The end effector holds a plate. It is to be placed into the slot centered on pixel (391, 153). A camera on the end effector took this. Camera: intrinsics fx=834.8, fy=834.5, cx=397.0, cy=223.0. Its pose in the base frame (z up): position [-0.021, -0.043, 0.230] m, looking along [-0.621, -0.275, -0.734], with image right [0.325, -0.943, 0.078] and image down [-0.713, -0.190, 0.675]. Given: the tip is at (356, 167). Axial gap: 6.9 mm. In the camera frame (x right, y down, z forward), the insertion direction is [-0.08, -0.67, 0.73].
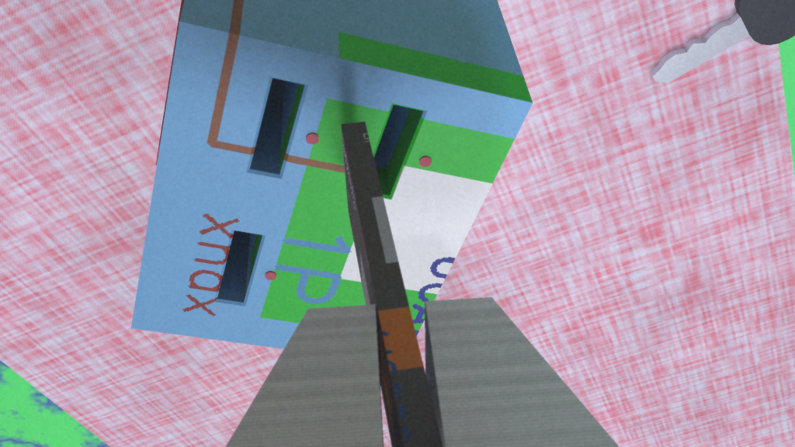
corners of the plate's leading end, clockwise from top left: (340, 123), (364, 120), (370, 207), (348, 210)
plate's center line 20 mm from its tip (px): (374, 256)
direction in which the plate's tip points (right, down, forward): [-0.16, -0.64, 0.75]
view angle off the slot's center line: 38.0 degrees
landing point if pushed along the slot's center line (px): (354, 139)

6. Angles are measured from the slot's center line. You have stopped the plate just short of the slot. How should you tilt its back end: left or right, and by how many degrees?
Left, 4.9°

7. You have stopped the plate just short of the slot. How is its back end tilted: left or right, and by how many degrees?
Right, 4.9°

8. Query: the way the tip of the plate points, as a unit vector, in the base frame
[-0.06, 0.07, -1.00]

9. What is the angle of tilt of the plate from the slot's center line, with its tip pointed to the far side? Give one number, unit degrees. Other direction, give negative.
1.8

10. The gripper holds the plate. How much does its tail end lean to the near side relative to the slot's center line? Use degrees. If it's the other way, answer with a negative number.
1.8

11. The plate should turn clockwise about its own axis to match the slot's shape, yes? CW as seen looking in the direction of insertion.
yes

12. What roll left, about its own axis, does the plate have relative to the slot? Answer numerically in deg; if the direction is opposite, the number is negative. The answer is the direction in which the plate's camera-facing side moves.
18.9

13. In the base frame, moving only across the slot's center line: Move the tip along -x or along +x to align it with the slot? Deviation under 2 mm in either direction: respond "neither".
neither

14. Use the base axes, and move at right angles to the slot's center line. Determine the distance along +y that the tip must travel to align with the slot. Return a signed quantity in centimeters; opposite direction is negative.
-0.7

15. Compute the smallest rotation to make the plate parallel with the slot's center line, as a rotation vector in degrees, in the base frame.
[-4, -3, 0]

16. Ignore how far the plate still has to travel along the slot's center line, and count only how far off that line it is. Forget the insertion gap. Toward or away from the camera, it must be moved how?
Away from the camera

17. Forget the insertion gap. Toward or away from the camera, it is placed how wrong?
Too much toward the camera
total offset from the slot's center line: 0.7 cm
